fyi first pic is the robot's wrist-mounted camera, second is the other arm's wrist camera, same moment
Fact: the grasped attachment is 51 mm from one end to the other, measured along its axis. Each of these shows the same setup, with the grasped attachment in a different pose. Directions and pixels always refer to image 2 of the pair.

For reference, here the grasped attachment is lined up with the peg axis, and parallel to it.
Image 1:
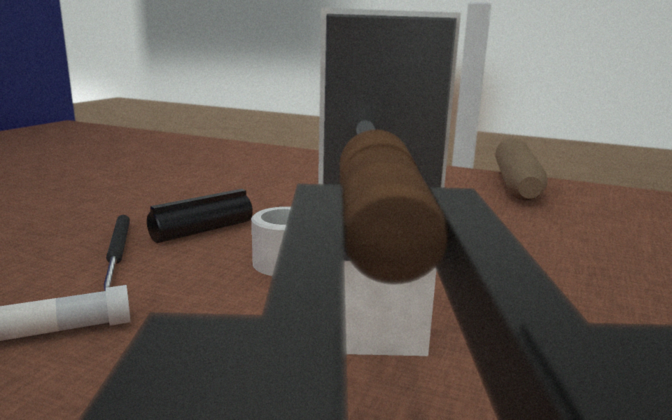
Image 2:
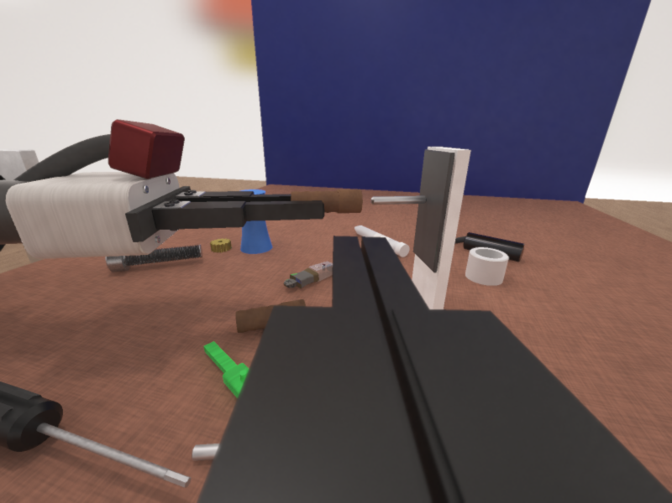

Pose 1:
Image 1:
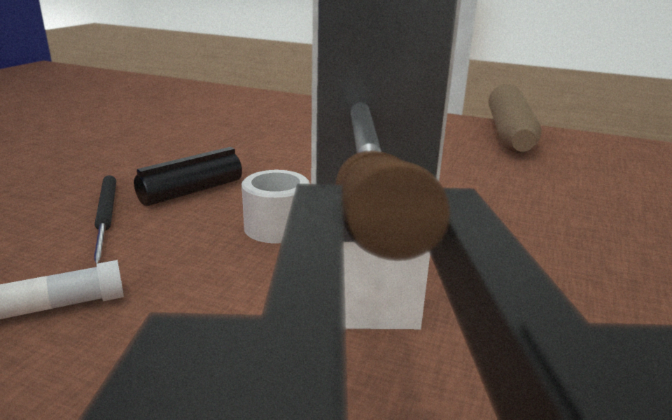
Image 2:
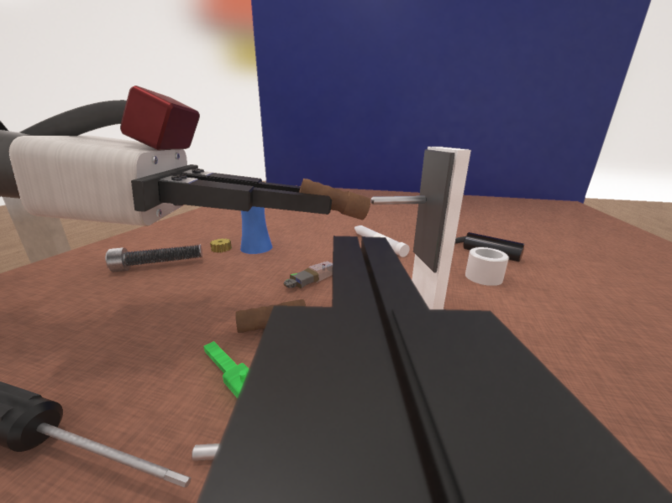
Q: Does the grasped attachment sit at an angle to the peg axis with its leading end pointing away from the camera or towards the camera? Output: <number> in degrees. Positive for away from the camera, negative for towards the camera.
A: 4

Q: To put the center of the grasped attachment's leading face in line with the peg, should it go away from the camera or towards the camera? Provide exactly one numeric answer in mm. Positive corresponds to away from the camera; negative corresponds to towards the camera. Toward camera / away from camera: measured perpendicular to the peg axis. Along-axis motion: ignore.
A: -1.2

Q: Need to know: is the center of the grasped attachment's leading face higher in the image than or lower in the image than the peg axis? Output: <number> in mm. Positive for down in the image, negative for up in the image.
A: 6.1

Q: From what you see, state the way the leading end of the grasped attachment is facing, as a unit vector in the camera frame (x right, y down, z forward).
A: [0.94, 0.25, 0.23]

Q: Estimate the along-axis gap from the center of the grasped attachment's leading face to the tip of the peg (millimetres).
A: 3.8

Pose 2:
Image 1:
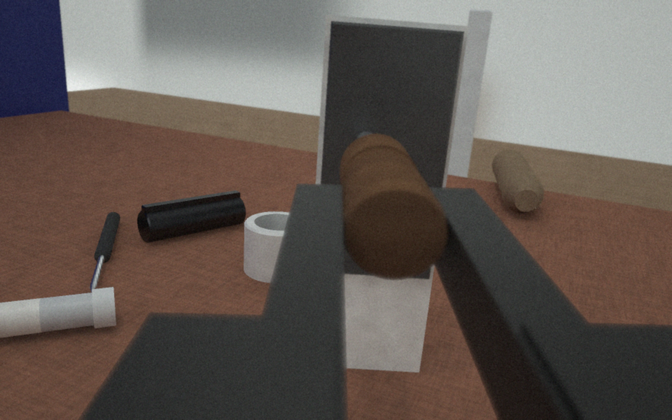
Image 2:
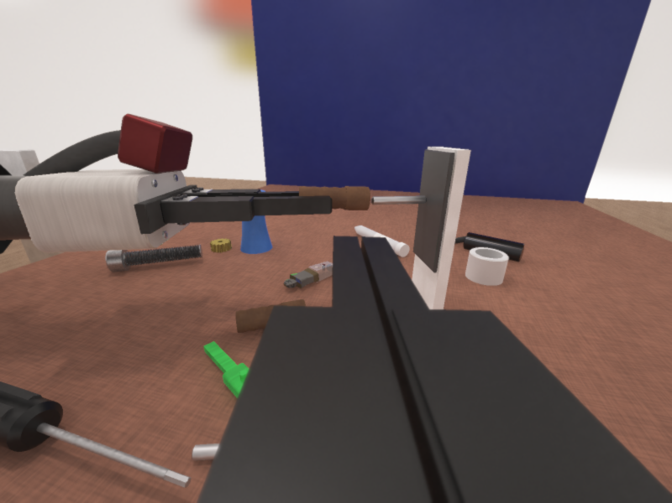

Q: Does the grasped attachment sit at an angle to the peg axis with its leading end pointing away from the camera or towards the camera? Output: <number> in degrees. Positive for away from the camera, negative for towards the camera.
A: 0

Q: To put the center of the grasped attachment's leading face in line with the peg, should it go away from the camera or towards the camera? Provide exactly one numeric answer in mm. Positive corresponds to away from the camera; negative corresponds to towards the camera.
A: 0.4

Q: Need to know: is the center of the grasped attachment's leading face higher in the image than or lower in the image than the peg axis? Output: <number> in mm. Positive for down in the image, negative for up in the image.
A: -1.7

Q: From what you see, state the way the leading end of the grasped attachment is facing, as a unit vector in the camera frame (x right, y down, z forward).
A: [0.99, -0.01, 0.13]

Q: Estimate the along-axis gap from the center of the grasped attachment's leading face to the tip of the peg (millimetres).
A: 2.8

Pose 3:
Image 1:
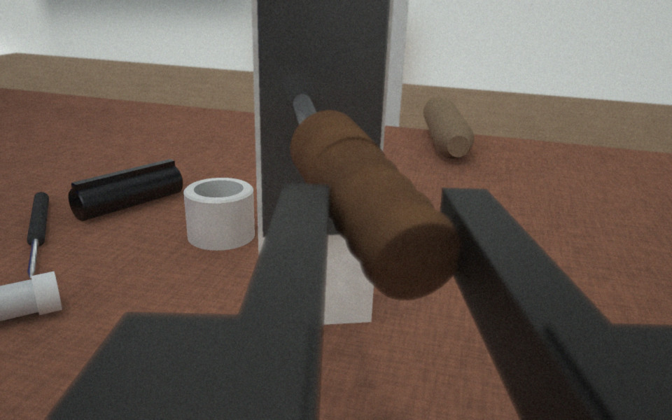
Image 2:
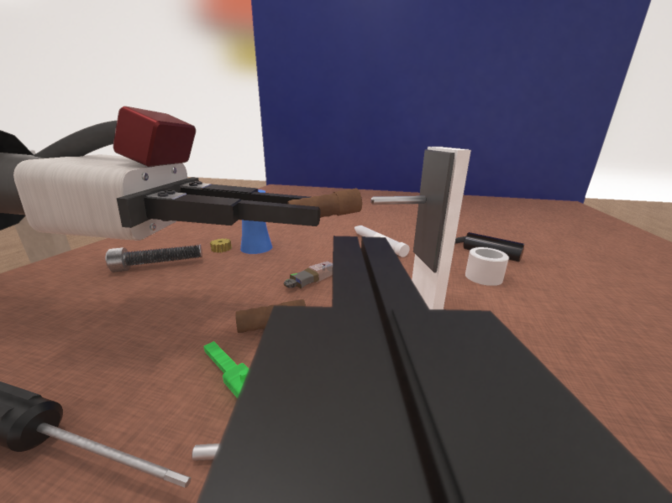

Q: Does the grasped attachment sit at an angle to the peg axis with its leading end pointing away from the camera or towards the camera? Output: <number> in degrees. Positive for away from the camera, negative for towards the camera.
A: 9

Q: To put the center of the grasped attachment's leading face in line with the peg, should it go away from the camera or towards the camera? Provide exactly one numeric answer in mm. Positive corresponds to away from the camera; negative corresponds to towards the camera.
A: 1.6

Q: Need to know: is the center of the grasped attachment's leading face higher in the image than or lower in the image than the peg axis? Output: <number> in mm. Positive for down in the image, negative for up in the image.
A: -0.8

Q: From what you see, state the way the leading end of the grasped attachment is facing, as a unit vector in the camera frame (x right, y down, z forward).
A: [0.95, -0.21, 0.25]

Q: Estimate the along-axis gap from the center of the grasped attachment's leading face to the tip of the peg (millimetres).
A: 10.5

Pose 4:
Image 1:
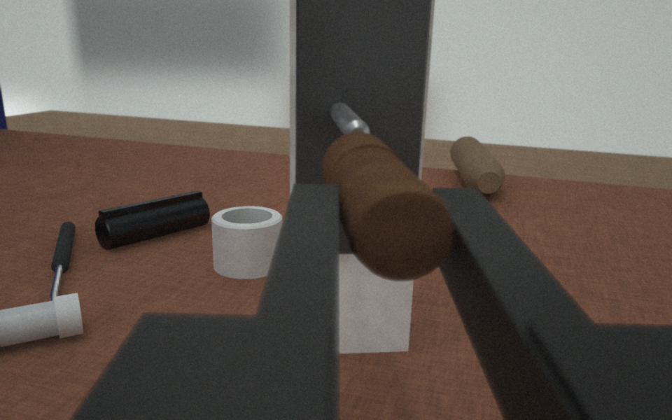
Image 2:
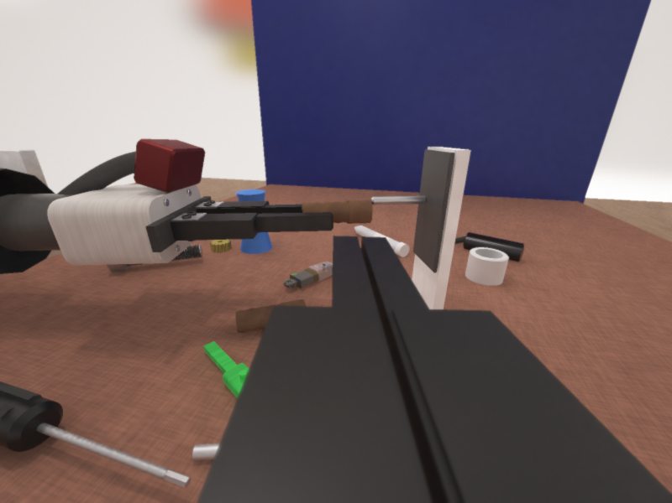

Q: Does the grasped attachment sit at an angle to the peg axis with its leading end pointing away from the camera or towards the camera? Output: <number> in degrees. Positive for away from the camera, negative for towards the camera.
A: 1

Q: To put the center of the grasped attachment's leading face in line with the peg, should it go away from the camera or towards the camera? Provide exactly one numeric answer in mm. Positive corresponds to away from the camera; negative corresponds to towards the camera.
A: -1.9

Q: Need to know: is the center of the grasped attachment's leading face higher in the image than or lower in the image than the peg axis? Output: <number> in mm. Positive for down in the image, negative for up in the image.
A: 8.0

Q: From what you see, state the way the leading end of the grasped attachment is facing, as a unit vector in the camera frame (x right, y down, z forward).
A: [0.99, -0.04, 0.13]

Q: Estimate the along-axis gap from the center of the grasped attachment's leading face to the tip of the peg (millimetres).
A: 0.6
